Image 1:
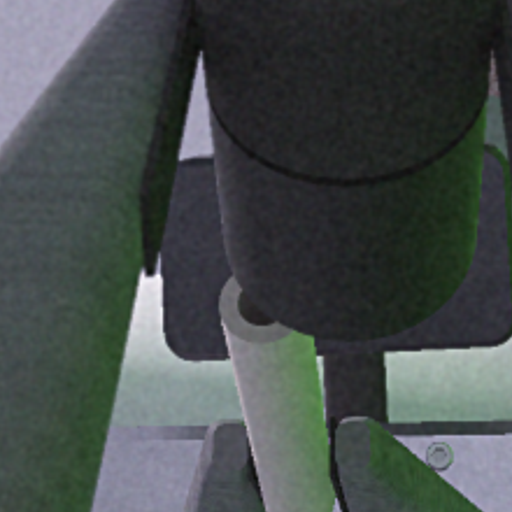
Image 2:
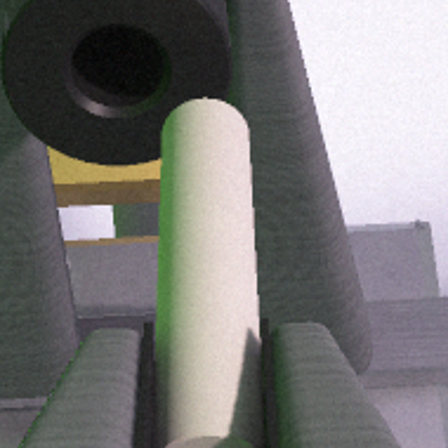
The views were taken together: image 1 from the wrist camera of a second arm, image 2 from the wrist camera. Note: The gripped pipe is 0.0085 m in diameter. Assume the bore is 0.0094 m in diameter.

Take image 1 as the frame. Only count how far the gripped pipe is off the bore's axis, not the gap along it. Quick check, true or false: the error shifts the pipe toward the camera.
True
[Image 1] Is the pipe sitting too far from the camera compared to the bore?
No
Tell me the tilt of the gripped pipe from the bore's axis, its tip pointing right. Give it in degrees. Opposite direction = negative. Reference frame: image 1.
-2
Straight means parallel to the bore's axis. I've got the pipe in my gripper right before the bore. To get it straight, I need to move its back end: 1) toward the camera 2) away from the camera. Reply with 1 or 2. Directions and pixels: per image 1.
1
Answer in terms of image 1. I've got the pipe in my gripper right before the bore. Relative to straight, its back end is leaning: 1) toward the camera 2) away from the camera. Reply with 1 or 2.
2
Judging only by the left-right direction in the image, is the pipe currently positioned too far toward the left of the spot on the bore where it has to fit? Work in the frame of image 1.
Yes
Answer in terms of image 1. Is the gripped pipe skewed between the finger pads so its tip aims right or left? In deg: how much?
0°
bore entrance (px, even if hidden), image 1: [350, 229]
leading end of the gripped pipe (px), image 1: [263, 302]
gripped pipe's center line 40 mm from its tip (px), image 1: [293, 465]
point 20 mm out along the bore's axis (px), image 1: [352, 336]
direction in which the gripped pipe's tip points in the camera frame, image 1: [-0.04, -0.65, -0.76]
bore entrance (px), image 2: [117, 71]
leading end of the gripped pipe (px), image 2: [205, 136]
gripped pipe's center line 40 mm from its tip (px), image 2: [208, 393]
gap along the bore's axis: 9.3 mm
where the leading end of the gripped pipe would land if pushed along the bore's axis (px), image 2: [201, 87]
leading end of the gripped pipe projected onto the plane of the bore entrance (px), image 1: [258, 250]
